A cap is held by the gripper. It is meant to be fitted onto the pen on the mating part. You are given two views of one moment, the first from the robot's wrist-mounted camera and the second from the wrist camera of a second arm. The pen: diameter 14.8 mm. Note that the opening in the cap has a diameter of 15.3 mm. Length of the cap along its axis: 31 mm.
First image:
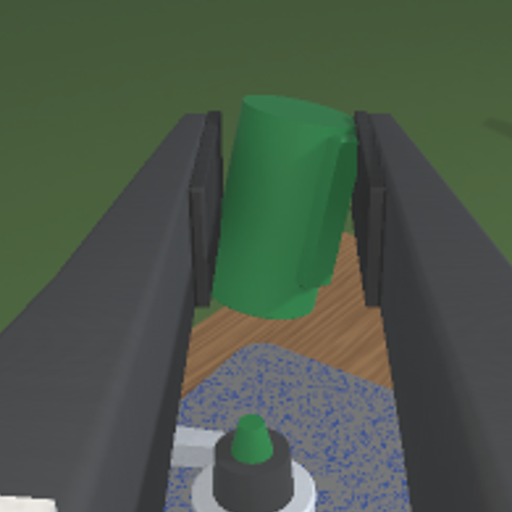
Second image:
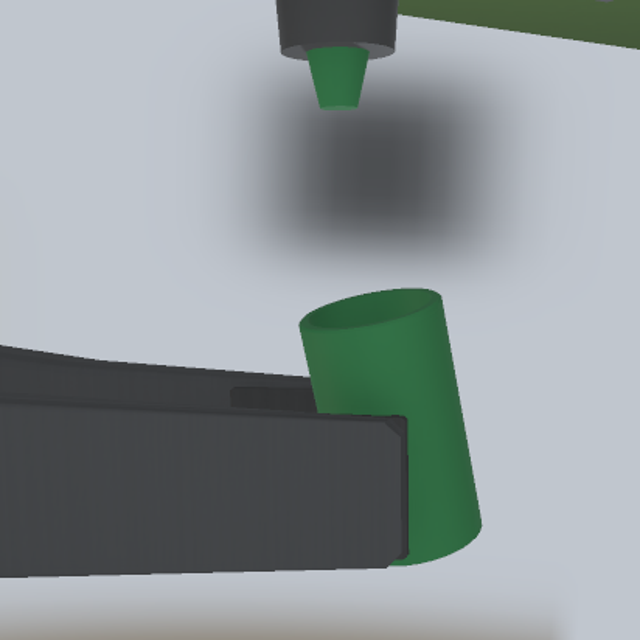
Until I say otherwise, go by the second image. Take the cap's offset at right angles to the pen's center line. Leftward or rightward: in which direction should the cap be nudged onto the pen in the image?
Leftward
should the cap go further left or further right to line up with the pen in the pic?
further left
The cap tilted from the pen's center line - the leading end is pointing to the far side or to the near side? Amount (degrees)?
10° to the near side
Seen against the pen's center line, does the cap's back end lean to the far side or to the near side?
Far side
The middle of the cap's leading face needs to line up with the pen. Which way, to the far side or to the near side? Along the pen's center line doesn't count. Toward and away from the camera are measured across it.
Near side
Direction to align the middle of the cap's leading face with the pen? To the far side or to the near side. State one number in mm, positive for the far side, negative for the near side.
-1.0
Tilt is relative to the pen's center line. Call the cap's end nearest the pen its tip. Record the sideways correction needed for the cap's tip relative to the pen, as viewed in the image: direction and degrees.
Right, 10°
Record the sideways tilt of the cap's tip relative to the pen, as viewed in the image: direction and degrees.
Left, 10°
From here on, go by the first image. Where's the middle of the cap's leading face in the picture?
[260, 295]
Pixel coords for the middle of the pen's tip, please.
[251, 422]
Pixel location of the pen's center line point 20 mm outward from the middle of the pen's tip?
[248, 324]
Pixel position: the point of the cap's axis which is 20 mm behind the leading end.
[285, 176]
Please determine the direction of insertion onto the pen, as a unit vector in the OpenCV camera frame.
[0.00, 0.94, 0.35]
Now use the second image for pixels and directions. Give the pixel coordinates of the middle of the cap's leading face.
[369, 308]
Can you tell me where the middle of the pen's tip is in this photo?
[338, 108]
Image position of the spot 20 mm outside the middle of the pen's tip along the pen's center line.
[341, 279]
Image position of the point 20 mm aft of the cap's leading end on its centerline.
[399, 459]
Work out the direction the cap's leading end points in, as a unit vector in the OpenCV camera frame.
[-0.19, -0.93, -0.30]
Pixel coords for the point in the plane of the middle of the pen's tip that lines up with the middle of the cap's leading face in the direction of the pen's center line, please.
[366, 108]
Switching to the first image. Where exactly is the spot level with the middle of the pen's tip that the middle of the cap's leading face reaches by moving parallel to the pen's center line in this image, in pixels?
[262, 411]
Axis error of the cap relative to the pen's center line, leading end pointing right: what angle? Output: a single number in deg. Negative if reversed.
-12
